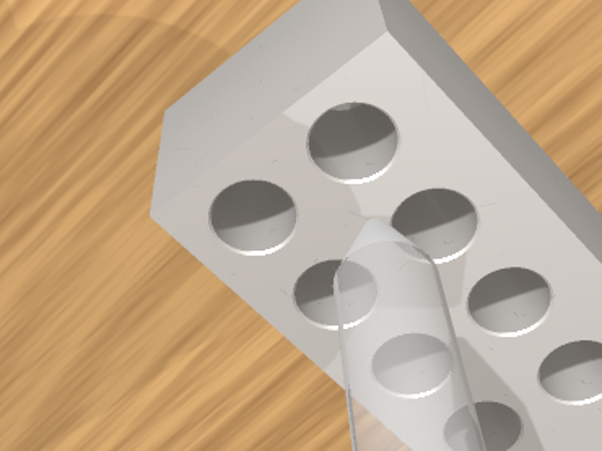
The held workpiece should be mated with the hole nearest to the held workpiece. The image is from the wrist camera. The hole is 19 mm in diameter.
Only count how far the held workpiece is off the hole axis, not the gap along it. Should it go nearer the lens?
No
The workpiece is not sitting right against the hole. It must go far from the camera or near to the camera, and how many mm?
Far from the camera, by 9 mm.
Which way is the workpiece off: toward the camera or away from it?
Toward the camera, 9 mm.
